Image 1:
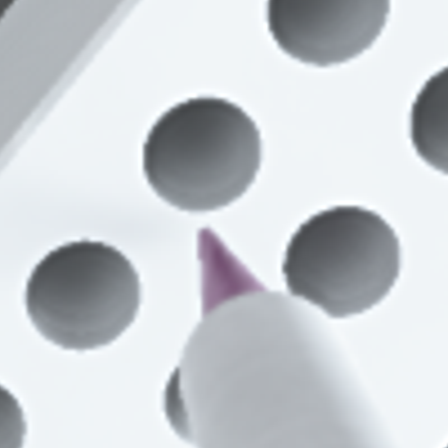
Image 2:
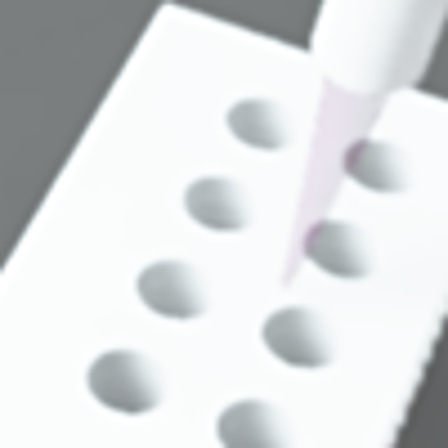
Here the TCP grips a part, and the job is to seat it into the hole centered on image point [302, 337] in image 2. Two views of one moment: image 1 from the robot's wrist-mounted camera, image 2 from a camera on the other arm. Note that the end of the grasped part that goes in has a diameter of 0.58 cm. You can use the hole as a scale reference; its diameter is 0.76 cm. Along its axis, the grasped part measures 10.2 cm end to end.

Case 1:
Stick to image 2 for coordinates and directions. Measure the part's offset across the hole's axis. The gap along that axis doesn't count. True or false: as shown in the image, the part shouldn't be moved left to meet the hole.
True
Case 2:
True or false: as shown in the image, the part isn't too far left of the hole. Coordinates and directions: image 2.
False
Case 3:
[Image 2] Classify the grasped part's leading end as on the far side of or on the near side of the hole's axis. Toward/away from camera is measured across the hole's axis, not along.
Far side
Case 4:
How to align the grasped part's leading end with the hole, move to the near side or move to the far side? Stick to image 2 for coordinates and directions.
Near side
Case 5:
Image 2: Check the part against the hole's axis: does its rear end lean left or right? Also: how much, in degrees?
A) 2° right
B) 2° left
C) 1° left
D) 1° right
A
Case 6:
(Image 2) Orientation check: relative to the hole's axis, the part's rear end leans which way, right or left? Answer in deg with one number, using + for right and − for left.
+2
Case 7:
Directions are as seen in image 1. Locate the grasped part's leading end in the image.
(206, 235)
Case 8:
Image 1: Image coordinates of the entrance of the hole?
(202, 155)
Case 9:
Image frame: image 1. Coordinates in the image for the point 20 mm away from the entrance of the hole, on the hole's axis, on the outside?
(259, 240)
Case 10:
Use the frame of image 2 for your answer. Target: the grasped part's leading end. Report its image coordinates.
(285, 284)
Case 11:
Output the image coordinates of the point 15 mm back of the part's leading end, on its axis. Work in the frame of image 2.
(329, 161)
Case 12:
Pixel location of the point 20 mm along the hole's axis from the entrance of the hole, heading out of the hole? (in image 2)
(354, 174)
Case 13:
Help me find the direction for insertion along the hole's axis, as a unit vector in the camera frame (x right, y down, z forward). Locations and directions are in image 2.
[-0.08, 0.61, 0.79]
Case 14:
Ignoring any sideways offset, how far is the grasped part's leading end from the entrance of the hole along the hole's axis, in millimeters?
2 mm
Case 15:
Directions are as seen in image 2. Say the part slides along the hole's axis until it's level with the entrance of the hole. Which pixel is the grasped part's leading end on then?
(281, 295)
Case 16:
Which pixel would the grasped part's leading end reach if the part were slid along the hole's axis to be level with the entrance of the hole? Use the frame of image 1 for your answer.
(202, 229)
